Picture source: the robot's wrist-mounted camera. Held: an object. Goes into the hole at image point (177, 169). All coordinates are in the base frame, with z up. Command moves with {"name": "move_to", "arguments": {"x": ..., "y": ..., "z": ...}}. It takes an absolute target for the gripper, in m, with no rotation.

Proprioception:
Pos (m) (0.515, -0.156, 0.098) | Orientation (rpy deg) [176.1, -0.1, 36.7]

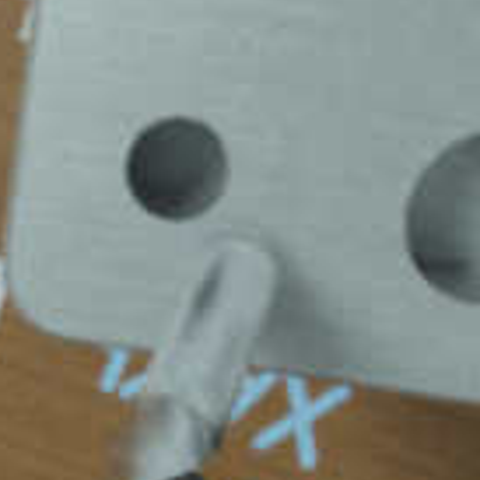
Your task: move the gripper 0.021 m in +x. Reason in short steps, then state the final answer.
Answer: Now at (0.515, -0.156, 0.098)
Move by (0.021, 0.000, 0.000)
x: 0.515 + 0.021 = 0.536
y: -0.156 + 0.000 = -0.156
z: 0.098 + 0.000 = 0.098
Final answer: {"name": "move_to", "arguments": {"x": 0.536, "y": -0.156, "z": 0.098}}
